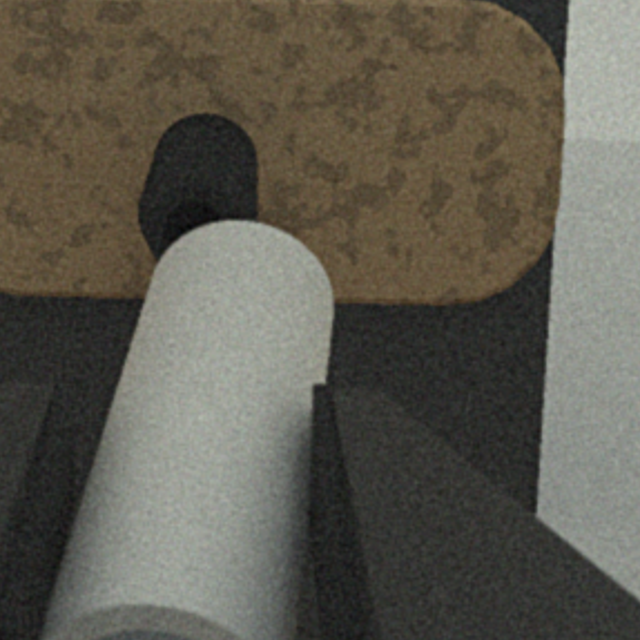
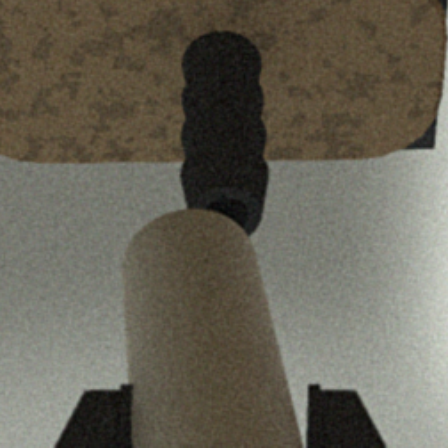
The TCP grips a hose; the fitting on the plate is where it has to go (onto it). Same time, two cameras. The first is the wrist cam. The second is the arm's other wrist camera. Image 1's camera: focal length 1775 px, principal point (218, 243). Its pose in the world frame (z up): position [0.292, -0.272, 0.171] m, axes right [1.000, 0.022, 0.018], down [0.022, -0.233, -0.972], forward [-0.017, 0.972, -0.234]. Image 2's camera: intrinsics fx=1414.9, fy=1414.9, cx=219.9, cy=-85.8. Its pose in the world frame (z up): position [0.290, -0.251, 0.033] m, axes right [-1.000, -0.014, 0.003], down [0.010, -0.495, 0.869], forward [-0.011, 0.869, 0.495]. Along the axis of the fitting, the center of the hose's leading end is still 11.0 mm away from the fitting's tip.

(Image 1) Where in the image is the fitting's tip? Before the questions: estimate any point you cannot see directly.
(195, 231)

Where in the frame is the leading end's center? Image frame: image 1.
(241, 302)

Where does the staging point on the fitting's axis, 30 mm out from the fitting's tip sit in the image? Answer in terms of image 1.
(179, 338)

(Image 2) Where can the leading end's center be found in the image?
(189, 268)

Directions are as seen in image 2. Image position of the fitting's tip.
(225, 215)

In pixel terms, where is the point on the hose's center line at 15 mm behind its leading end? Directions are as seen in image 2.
(202, 354)

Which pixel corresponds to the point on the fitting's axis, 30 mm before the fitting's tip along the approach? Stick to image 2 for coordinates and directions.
(231, 441)

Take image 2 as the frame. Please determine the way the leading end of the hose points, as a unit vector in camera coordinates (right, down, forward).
[-0.10, -0.28, 0.95]

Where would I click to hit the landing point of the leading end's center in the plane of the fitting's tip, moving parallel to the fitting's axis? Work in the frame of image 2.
(189, 196)

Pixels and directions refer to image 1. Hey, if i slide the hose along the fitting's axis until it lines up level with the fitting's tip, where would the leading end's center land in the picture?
(242, 266)

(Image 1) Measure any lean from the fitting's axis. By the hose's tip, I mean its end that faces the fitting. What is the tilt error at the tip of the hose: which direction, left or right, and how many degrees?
Right, 5°

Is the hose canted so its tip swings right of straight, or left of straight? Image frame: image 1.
Right

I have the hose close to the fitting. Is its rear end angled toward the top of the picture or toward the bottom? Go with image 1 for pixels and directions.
Bottom

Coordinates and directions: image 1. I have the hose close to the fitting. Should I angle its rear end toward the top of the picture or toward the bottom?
Top

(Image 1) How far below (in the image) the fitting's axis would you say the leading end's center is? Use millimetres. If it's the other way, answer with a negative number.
2.8

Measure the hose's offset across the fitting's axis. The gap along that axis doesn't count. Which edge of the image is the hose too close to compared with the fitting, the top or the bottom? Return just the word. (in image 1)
bottom

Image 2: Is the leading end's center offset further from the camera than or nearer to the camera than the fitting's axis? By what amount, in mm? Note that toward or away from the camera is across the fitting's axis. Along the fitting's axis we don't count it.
2.8 mm nearer

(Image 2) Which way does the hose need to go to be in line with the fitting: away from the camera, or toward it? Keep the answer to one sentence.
It needs to go away from the camera.
